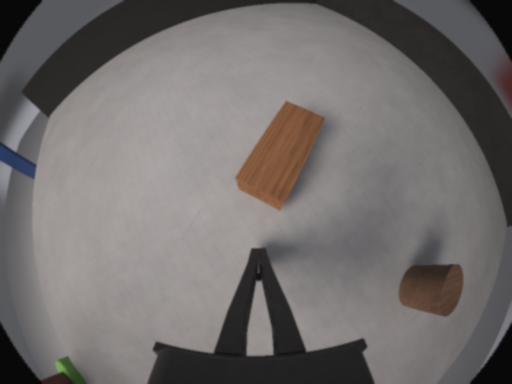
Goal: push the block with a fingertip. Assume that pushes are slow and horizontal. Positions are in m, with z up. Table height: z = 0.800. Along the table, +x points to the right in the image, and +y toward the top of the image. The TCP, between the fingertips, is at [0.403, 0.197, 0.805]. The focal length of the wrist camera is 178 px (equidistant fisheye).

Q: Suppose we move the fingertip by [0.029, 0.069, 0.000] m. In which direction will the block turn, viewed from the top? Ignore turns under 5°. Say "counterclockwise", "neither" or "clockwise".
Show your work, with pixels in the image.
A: The push goes from [258, 257] to [291, 176].
In the image, it goes mostly up.
The center of mass is at [284, 151]. Projected to the push's height, it's at [282, 156].
The push's line passes right of the center of mass.
Pushing up, right of the center of mass, turns it counterclockwise.
Answer: counterclockwise

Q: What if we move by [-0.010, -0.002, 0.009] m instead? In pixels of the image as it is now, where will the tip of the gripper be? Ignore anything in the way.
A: [245, 261]

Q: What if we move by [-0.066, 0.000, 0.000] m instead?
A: [180, 253]

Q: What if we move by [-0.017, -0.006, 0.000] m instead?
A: [237, 263]
